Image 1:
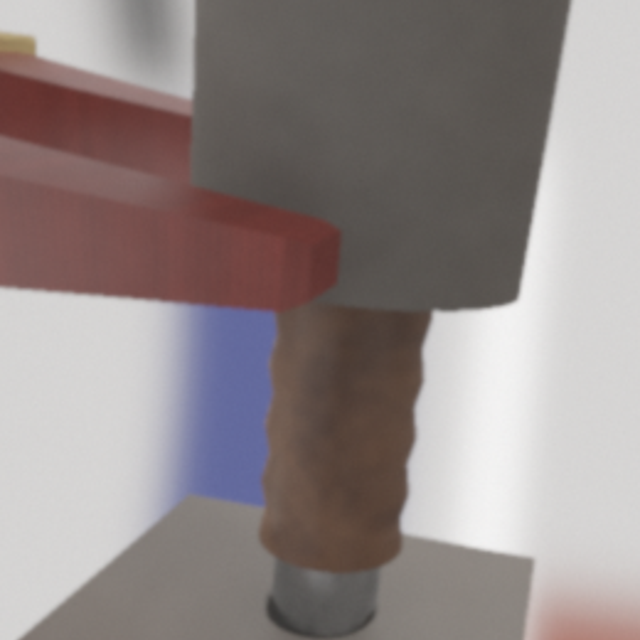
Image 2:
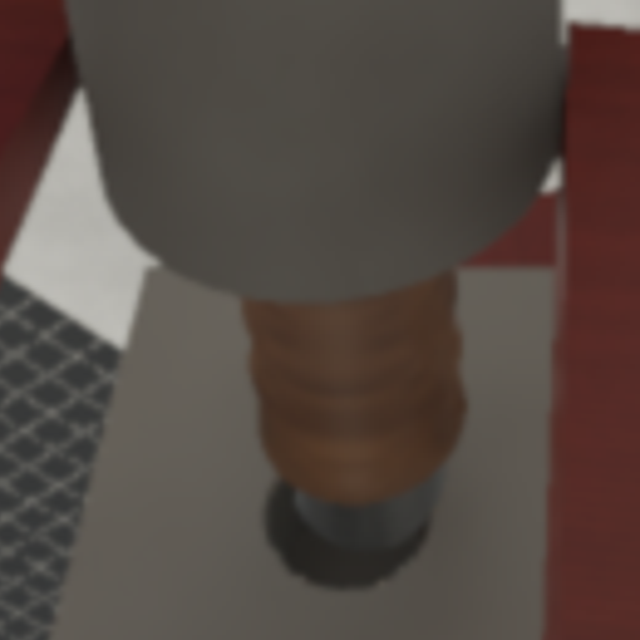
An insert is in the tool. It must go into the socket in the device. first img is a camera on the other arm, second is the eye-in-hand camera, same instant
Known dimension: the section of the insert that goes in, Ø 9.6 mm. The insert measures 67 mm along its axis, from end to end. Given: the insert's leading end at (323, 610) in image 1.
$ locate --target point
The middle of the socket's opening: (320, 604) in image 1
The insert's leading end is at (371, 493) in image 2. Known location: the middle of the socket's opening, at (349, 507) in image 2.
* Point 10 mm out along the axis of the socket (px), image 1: (325, 508)
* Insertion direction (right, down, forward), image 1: [-0.07, 0.93, 0.36]
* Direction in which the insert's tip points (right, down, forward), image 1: [-0.11, 0.93, 0.35]
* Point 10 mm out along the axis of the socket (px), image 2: (339, 400)
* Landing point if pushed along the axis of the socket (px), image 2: (371, 497)
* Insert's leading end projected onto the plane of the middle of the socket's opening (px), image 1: (323, 613)

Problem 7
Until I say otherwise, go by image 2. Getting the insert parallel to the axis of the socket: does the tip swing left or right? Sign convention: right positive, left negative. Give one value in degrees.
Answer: -0.8

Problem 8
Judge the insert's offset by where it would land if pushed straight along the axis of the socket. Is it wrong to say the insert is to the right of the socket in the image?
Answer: No

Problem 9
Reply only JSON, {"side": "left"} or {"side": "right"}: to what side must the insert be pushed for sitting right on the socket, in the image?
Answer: {"side": "left"}

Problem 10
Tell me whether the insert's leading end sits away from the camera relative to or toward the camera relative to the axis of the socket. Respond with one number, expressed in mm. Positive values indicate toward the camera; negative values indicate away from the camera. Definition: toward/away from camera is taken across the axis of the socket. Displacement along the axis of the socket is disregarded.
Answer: -0.5

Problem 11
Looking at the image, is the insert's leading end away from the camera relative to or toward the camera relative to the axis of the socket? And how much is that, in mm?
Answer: 0.5 mm away

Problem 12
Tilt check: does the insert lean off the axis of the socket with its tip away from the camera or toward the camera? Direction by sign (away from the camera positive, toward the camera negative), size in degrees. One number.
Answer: -2.2

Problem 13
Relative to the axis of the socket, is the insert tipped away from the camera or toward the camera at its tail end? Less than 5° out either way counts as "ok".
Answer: ok
